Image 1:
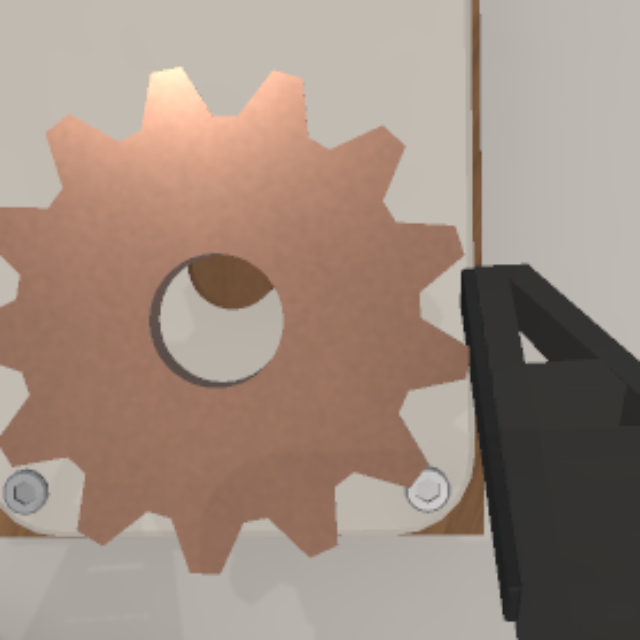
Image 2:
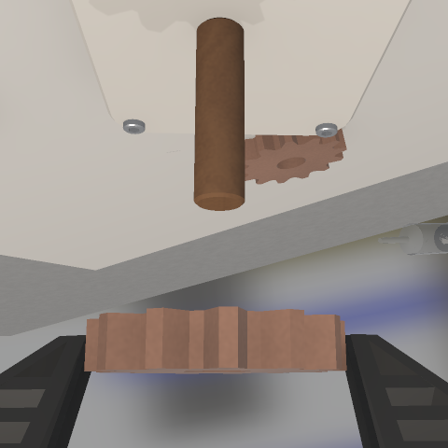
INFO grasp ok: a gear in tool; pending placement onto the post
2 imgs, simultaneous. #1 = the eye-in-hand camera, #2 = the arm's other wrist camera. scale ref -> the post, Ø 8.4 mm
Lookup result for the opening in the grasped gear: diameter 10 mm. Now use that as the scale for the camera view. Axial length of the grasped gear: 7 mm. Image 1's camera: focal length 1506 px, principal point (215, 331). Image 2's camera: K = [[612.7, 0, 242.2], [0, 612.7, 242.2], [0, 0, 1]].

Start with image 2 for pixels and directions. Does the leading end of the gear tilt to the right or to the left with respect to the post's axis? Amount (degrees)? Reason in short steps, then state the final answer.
Leading end at (217, 322)
10 mm back along its center line: (216, 391)
If it were straight, that would be at (216, 391)
The difference has a component of 0.1 px to the right
At about 6.89 px/mm, that's 0.1 / 6.89 = 0.0 mm
Its back end leans asin(0.0 / 10) = 0° that way
=> 0°

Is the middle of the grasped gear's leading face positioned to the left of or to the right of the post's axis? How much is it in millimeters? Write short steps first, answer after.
Leading end at (217, 322), post at (219, 204)
Gap along the axis ≈ 19.8 mm
Pushed straight on, it lands at (217, 196)
Its miss has a component of 1.7 px to the left
Scale that way ≈ 6.23 px/mm
Offset = 1.7 / 6.23 = 0.3 mm
=> 0.3 mm left

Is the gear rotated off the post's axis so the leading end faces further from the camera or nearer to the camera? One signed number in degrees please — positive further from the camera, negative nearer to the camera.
-1

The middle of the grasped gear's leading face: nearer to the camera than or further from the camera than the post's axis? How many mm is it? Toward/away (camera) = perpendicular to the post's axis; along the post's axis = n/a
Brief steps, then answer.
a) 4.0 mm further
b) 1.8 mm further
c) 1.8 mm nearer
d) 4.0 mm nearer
Leading end at (217, 322), post at (219, 204)
Gap along the axis ≈ 19.8 mm
Pushed straight on, it lands at (217, 196)
Its miss has a component of 8.0 px nearer to the camera
Scale that way ≈ 1.99 px/mm
Offset = 8.0 / 1.99 = 4.0 mm
=> d

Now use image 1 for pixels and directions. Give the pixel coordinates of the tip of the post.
(232, 263)

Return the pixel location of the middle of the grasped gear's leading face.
(222, 318)

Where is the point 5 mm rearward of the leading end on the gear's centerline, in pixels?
(218, 320)

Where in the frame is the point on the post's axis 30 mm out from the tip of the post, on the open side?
(207, 269)

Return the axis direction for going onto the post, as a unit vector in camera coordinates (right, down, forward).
[0.07, -0.06, 1.00]

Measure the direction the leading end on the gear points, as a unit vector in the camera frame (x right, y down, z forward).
[0.07, -0.03, 1.00]

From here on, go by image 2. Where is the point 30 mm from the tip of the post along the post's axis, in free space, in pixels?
(218, 392)

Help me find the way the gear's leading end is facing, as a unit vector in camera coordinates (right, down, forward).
[0.00, -0.97, 0.23]

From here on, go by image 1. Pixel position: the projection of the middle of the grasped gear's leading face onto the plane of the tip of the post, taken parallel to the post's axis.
(236, 307)
